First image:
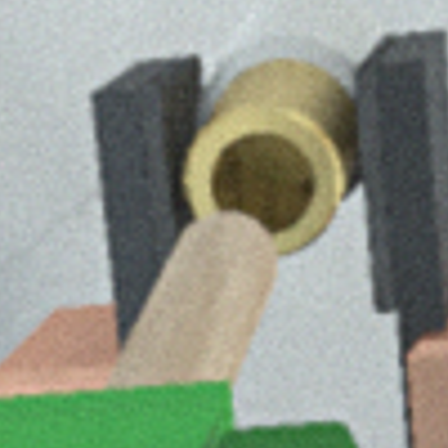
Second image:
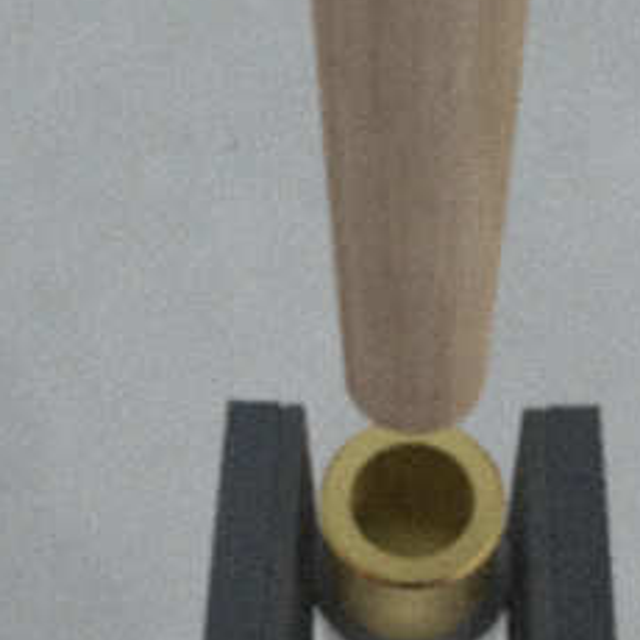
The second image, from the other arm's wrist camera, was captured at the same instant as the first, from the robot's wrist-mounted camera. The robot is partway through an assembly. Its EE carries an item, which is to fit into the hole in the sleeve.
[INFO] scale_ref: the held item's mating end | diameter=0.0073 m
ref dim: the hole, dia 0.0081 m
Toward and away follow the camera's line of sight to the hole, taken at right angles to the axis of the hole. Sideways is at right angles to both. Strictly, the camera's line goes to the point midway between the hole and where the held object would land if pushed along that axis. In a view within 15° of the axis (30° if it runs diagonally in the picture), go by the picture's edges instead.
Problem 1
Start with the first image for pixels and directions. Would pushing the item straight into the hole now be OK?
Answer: Yes. It's lined up and straight, so slide it straight in.
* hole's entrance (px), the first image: (262, 184)
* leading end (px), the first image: (226, 262)
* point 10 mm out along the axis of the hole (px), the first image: (244, 222)
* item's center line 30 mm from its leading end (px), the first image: (158, 413)
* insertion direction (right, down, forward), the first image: [0.22, -0.43, 0.88]
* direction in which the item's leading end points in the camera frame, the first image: [0.22, -0.43, 0.88]
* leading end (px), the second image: (415, 370)
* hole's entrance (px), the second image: (412, 499)
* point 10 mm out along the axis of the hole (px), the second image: (413, 442)
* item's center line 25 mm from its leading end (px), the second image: (419, 71)
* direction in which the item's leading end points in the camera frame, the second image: [0.00, 0.65, 0.76]
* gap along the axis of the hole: 20 mm
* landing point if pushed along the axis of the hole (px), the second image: (413, 498)
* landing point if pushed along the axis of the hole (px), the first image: (262, 183)
